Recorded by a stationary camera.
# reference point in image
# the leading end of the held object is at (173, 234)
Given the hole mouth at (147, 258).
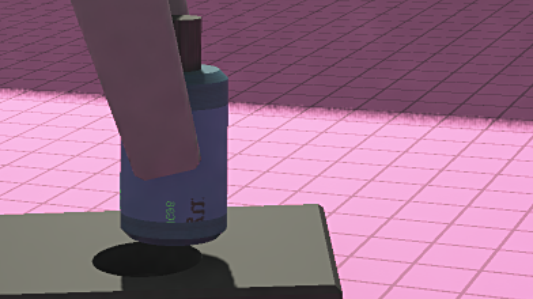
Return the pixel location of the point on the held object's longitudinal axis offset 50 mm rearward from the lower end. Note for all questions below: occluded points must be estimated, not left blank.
(174, 23)

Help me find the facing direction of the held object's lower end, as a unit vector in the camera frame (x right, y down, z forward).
[0.00, 0.99, 0.12]

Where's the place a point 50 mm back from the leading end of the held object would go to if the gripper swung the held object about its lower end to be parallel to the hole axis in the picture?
(162, 25)

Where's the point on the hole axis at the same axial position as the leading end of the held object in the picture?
(145, 234)

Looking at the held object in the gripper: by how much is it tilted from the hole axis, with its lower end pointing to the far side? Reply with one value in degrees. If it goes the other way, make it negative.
-4

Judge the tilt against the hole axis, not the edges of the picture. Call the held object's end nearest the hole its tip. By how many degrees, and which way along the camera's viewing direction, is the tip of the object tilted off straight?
4° toward the camera

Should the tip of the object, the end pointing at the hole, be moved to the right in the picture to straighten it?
Yes

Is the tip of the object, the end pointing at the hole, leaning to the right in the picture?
No
